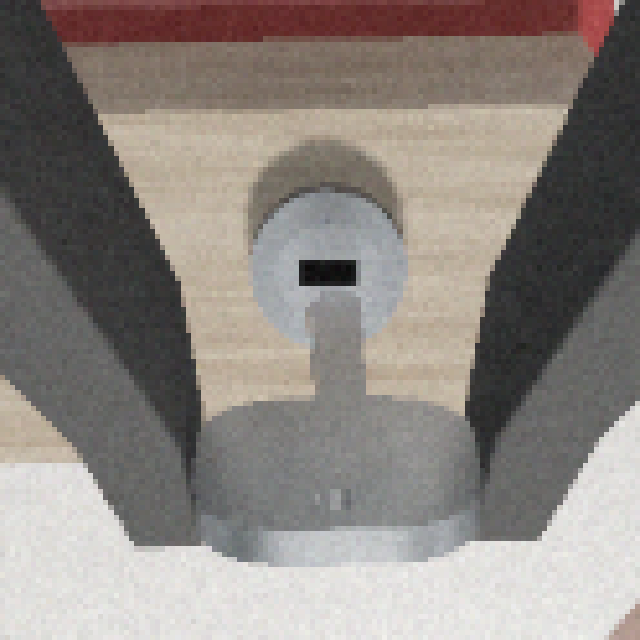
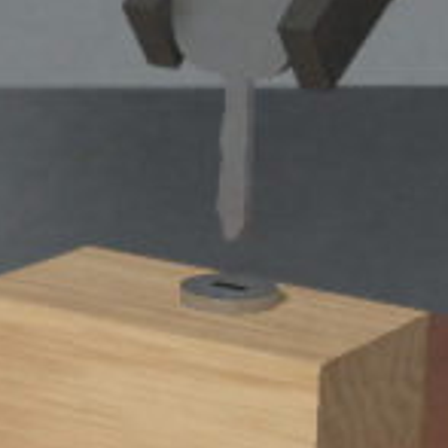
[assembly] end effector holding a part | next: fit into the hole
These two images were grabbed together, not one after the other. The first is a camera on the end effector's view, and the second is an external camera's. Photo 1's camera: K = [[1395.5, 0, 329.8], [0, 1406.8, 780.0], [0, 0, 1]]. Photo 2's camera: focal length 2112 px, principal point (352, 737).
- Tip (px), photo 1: (330, 299)
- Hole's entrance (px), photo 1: (328, 273)
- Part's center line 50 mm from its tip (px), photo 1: (337, 506)
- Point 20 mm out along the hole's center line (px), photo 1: (330, 337)
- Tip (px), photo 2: (231, 238)
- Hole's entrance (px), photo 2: (229, 286)
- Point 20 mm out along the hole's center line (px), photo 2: (231, 183)
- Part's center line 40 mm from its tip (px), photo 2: (237, 23)
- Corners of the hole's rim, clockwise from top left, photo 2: (208, 284), (217, 281), (249, 287), (241, 291)
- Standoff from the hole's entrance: 9.4 mm
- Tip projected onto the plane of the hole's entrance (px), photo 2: (230, 286)
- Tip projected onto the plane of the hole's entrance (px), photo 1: (330, 270)
